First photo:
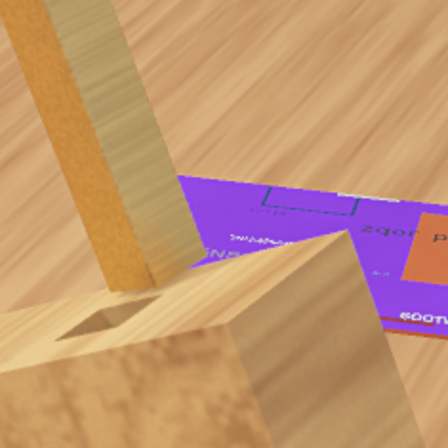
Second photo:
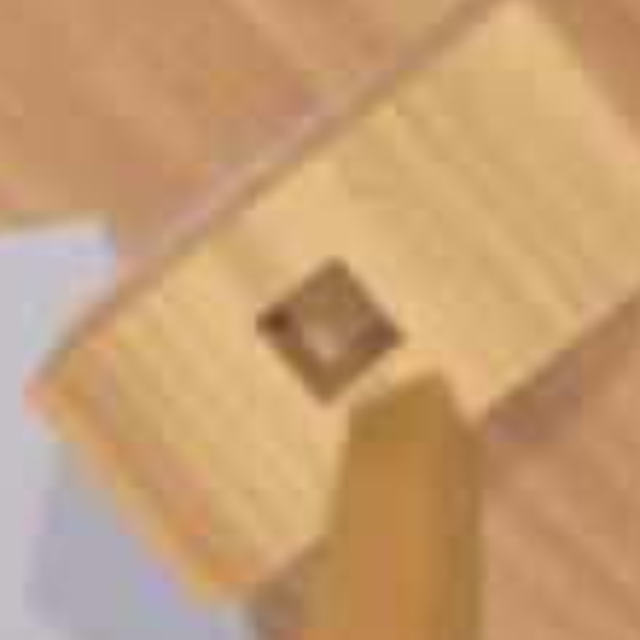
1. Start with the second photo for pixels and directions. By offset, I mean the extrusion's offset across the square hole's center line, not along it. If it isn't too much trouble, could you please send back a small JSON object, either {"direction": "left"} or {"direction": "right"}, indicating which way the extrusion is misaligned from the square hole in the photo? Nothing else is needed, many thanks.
{"direction": "right"}
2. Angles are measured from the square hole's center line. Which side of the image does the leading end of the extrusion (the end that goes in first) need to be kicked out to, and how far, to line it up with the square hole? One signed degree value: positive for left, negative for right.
2°
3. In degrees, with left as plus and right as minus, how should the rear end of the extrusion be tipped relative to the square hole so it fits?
-2°
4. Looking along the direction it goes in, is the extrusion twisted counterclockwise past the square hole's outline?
No.
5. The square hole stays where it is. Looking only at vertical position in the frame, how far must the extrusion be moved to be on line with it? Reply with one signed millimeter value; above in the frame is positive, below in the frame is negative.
+9.8 mm
